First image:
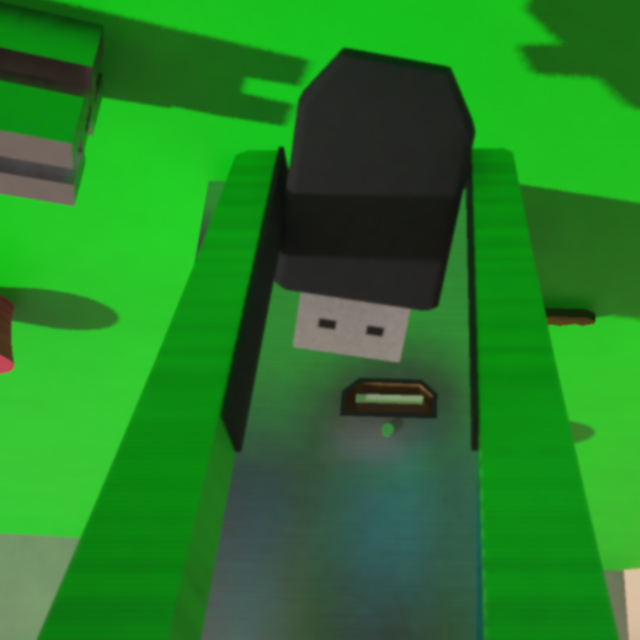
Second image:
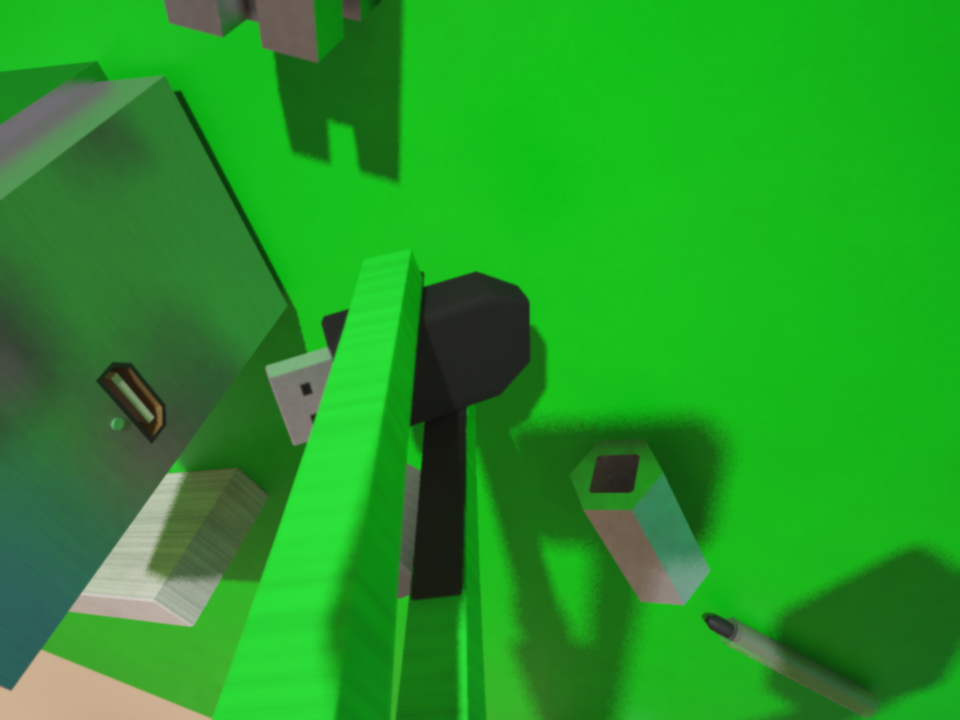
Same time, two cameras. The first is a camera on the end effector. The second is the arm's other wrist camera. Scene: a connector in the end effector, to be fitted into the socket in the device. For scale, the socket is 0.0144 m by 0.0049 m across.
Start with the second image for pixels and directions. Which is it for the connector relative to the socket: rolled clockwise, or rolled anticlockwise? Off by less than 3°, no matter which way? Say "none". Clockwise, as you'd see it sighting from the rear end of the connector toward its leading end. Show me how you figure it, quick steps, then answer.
Across its leading end, its midline runs from [265, 368] to [290, 435]
Matched to the socket, that would run from [265, 369] to [290, 434]
So it's rolled about 2° clockwise
Final answer: none
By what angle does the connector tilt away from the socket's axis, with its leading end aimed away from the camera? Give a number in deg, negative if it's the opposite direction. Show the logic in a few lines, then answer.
If it were straight, the connector would be seen about 53° from end-on
It's seen about 88° from end-on
Its rear end leans 88 - 53 = 35° further from the camera, so its leading end points nearer to the camera
Final answer: -35
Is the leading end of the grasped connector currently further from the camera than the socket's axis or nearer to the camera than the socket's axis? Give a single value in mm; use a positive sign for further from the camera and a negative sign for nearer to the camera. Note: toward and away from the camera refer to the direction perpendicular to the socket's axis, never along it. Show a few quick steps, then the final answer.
The second image: leading end at [278, 403], socket at [137, 399]
The first image: leading end at [347, 346], socket at [389, 397]
Let g be the gap along the axis, d the offset away from the second image's camera, and s the offset downward in the second image
s ≈ -1.9 mm
In the second image it looks 17.9 mm out along the axis: 0.68 g + 0.73 d + 0.01 s = 17.9
In the first image it looks -4.7 mm across the axis (right is positive): 0.9 d + 0.44 s = -4.7
Solving: g = 31.0 mm, d = -4.3 mm
Final answer: -4.3
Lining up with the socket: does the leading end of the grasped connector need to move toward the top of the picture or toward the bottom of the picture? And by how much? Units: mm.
1.9 mm down
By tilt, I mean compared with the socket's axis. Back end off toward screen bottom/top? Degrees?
Toward screen top, 26°
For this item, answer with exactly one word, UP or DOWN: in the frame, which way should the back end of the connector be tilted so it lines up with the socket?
DOWN
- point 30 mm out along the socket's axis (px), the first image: [382, 342]
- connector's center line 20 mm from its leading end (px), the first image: [371, 209]
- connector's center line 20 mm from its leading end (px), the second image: [410, 361]
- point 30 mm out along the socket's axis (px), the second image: [289, 418]
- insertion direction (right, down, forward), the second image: [-0.93, -0.07, 0.35]
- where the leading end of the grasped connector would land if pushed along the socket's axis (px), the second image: [117, 384]
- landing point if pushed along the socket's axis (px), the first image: [361, 403]
